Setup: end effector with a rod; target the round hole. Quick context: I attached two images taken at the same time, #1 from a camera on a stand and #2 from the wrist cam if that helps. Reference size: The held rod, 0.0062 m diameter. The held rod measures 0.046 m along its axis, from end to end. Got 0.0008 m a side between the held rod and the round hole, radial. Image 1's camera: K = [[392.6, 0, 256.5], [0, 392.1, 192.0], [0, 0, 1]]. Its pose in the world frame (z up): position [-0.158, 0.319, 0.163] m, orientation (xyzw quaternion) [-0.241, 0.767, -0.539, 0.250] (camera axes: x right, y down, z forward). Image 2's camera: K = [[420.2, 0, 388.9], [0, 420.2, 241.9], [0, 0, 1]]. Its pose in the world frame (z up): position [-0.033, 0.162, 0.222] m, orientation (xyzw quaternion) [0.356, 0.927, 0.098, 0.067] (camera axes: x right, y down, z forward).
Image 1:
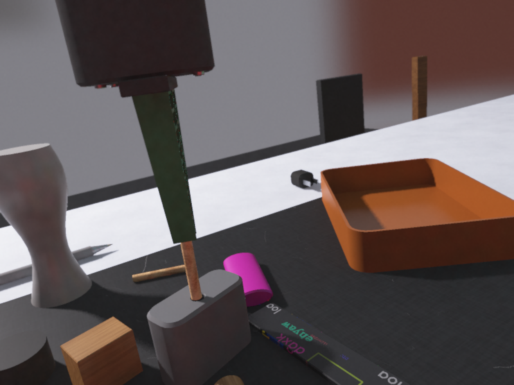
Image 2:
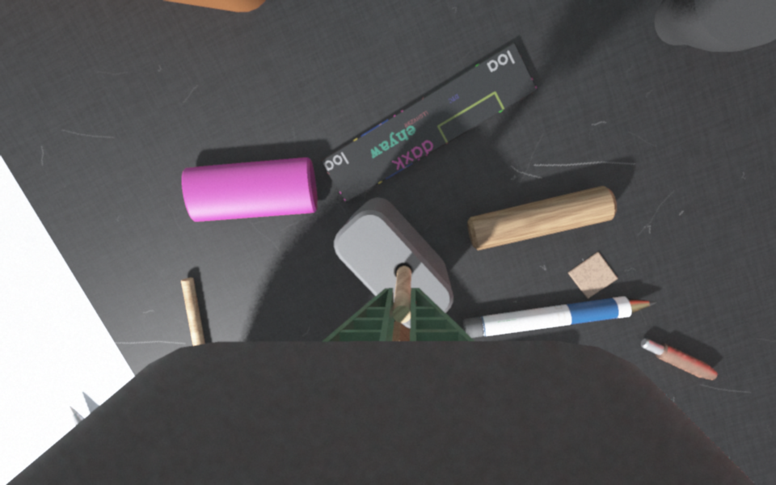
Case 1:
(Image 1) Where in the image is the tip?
(196, 297)
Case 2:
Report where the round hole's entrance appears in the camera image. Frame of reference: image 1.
(198, 296)
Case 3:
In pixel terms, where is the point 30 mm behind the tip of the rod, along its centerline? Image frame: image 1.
(187, 249)
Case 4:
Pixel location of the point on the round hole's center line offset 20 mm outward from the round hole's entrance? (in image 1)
(192, 265)
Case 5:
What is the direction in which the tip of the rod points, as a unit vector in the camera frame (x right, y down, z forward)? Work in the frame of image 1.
[0.12, 0.95, 0.30]
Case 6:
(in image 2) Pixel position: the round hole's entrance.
(403, 271)
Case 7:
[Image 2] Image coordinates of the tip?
(404, 273)
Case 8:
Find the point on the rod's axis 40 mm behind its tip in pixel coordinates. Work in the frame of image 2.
(402, 307)
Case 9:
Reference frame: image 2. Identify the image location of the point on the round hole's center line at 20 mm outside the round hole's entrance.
(402, 286)
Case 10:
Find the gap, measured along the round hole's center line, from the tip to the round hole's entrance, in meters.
0.000 m
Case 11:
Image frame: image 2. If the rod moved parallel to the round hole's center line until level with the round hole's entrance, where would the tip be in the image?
(404, 272)
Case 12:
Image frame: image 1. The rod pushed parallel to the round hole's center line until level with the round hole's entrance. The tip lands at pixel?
(196, 297)
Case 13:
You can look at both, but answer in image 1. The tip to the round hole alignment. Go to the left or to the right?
right
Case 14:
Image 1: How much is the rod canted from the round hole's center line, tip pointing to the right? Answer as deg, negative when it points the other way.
-0.2
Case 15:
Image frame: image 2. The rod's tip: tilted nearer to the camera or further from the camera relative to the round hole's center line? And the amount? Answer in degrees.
further, 0.3 degrees
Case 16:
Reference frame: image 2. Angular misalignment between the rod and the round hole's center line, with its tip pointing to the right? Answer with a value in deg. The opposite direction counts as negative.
-0.2
